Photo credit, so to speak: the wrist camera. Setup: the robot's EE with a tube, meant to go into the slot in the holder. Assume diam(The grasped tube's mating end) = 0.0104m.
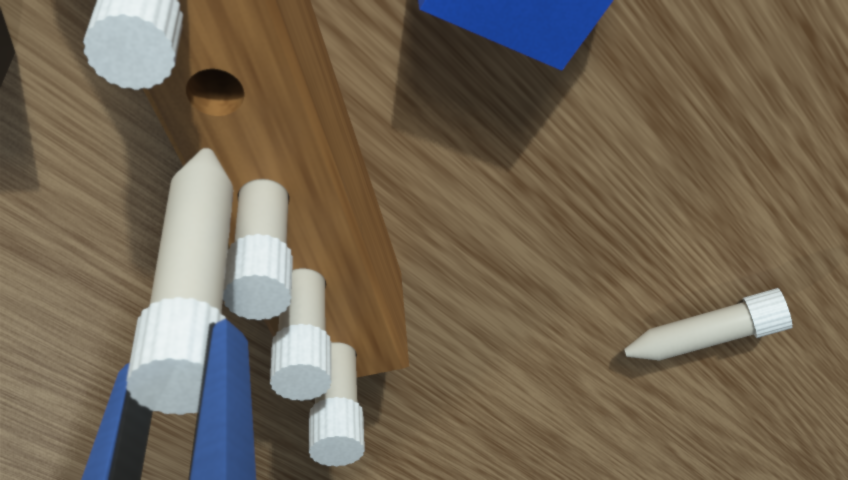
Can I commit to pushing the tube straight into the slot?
Yes. It's lined up and straight, so push it straight in.
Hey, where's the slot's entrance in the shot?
(215, 92)
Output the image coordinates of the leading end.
(206, 154)
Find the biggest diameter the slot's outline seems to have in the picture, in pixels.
59 px
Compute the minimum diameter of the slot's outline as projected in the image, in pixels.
46 px
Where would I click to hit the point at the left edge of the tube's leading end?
(199, 152)
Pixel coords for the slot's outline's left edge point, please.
(185, 87)
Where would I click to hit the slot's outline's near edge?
(218, 69)
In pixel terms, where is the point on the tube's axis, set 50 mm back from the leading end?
(175, 384)
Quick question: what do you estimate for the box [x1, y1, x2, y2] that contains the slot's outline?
[185, 68, 244, 115]
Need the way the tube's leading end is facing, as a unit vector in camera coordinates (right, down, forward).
[-0.08, -0.70, 0.71]
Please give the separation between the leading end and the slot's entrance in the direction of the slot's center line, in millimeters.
18.4 mm
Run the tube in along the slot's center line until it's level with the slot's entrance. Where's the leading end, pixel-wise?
(215, 92)
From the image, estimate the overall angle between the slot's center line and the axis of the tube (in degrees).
0°
